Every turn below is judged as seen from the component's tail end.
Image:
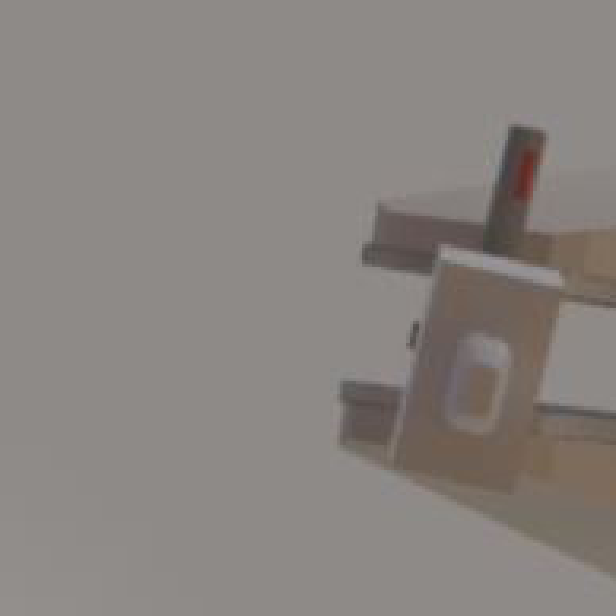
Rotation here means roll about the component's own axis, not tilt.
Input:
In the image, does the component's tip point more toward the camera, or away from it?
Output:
Toward

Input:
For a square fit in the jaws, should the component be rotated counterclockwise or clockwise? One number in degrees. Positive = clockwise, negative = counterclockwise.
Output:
+5

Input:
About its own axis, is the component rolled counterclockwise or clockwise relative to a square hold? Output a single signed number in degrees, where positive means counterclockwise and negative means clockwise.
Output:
+5
